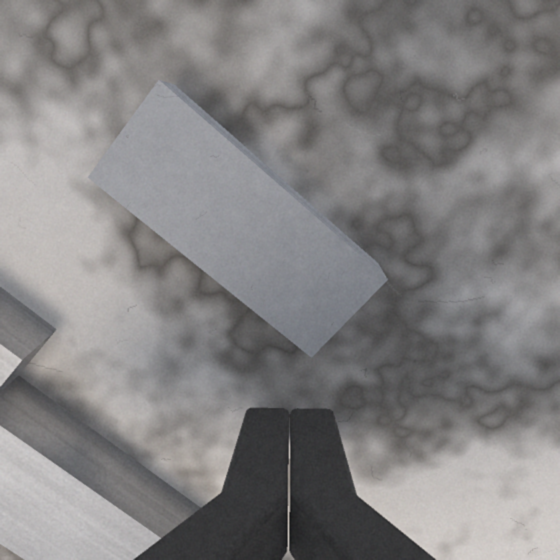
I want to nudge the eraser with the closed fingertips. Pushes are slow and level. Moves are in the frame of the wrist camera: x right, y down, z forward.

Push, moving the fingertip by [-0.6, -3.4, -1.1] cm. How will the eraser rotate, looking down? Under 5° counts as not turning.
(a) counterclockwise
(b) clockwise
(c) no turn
a

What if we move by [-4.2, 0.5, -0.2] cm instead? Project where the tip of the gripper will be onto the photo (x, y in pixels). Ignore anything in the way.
[89, 466]

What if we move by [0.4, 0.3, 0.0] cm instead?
[306, 453]
